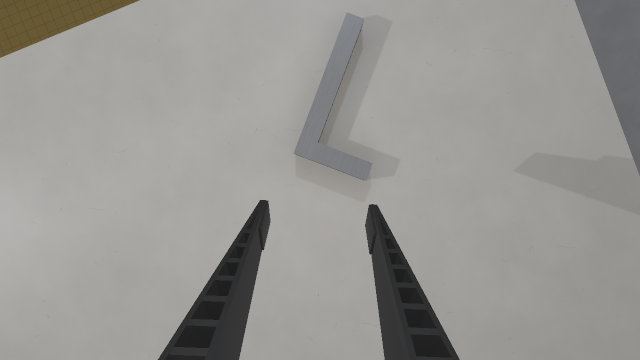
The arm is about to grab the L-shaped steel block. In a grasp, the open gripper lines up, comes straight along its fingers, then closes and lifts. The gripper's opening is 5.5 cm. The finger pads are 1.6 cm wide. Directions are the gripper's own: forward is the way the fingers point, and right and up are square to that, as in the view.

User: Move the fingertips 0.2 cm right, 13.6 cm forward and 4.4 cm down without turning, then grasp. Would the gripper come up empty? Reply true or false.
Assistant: true
